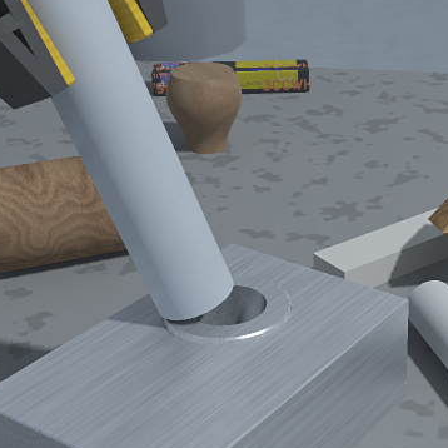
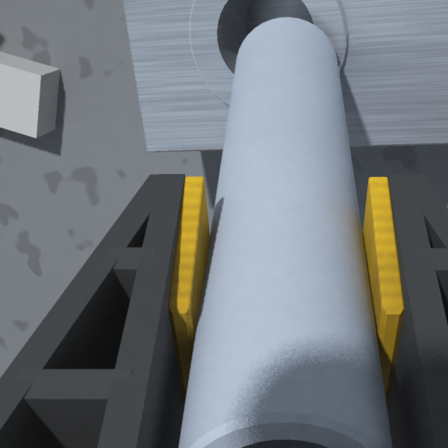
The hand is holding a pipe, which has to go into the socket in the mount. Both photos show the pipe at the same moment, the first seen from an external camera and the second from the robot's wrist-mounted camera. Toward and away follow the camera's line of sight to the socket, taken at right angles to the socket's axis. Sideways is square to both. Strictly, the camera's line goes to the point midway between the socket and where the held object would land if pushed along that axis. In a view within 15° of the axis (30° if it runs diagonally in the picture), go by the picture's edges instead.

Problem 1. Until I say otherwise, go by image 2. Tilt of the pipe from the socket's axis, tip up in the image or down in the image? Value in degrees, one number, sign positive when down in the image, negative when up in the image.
-16

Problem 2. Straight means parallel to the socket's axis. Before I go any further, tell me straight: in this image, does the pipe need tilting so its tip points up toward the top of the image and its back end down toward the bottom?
No

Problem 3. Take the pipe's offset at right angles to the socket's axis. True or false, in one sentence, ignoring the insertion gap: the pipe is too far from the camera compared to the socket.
False, it is not too far from the camera.

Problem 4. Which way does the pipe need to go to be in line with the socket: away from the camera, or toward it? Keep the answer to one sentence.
It needs to go away from the camera.

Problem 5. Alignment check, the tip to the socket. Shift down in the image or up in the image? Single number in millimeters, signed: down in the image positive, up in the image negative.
-6.6

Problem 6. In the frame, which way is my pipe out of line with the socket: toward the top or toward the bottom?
bottom

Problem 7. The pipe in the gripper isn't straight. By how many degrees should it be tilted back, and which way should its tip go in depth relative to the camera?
7°, tip toward the camera

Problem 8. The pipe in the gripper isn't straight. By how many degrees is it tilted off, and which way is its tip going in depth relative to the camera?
7°, tip away from the camera
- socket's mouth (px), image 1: (226, 304)
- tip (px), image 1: (196, 295)
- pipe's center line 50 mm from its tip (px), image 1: (103, 101)
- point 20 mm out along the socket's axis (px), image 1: (221, 227)
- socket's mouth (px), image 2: (265, 37)
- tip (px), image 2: (286, 68)
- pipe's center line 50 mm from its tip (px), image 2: (286, 209)
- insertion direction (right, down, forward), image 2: [0.25, -0.41, 0.88]
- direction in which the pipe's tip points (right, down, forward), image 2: [0.01, -0.58, 0.81]
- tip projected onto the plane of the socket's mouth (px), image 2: (290, 65)
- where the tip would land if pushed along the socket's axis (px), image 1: (196, 306)

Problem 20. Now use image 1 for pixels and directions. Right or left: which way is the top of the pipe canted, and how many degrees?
Left, 18 degrees

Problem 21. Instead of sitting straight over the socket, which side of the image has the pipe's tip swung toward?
Right
